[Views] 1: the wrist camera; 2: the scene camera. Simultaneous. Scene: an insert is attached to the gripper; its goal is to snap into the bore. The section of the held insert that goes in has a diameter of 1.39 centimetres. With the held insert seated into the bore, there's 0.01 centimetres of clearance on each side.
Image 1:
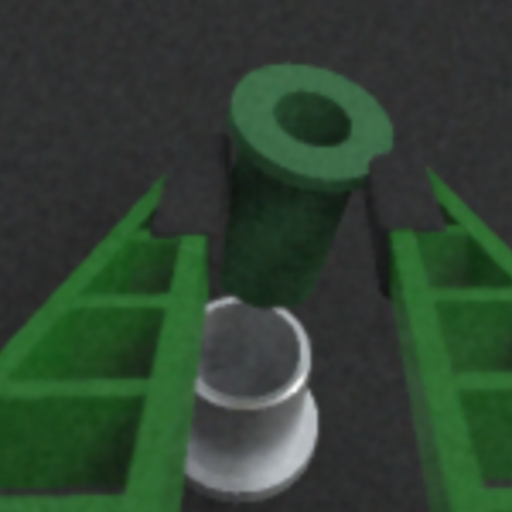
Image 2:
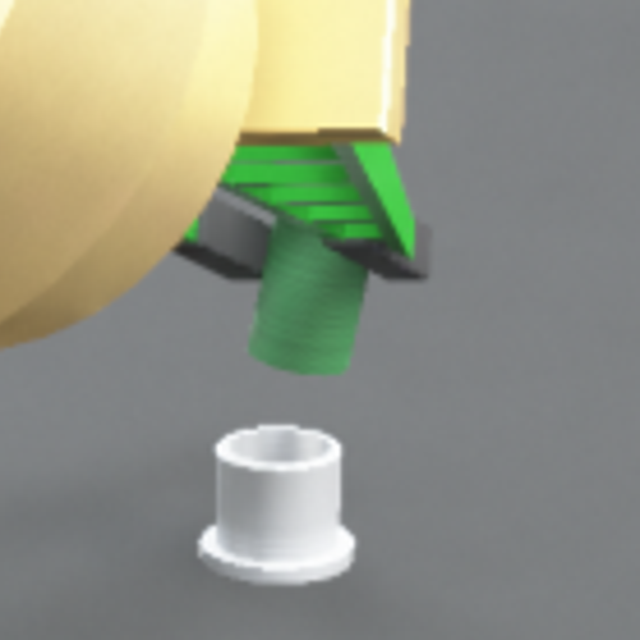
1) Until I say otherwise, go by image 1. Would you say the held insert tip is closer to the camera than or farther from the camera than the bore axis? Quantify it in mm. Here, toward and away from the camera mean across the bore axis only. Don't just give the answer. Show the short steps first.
Image 1: lower end at (263, 263), bore at (244, 348)
Image 2: lower end at (298, 356), bore at (278, 446)
Let g be the gap along the axis, d the offset away from image 1's camera, and s the offset to the right in image 1
s ≈ 1.4 mm
In image 1 it looks 9.8 mm out along the axis: 0.61 g + 0.79 d - 0.01 s = 9.8
In image 2 it looks 12.2 mm out along the axis: 0.94 g + 0.31 d - 0.12 s = 12.2
Solving: g = 12.2 mm, d = 3.0 mm
Answer: Farther, 3.0 mm
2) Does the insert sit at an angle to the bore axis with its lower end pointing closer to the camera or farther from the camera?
Closer
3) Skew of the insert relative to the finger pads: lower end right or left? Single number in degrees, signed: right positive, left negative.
-16
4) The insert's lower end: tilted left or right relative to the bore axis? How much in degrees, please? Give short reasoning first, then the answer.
Lower end at (263, 263)
20 mm back along its center line: (305, 141)
If it were straight, that would be at (274, 141)
The difference has a component of 30.8 px right
At about 8.84 px/mm, that's 30.8 / 8.84 = 3.5 mm
Its top leans asin(3.5 / 20) = 10° that way, so its lower end points left
Answer: Left, 10 deg
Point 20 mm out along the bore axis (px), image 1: (253, 235)
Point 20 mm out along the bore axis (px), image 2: (281, 305)
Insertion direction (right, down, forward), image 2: [0.02, 0.92, 0.38]
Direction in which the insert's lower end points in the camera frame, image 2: [-0.15, 0.89, 0.42]
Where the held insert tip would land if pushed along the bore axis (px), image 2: (296, 440)
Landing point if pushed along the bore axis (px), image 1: (257, 328)
